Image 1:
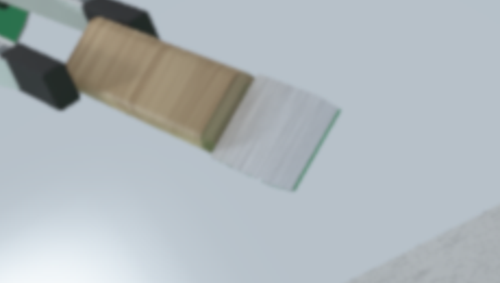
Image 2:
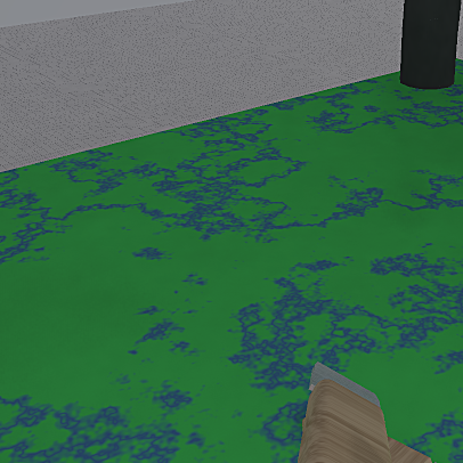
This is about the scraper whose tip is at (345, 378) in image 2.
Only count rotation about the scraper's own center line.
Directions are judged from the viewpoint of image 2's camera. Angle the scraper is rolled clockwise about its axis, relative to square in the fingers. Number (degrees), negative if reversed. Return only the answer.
+30

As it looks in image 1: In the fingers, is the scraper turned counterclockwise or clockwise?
Counterclockwise

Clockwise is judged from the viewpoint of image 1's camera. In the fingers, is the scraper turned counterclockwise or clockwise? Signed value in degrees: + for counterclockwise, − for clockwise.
+30

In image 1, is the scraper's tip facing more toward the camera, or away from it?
Toward
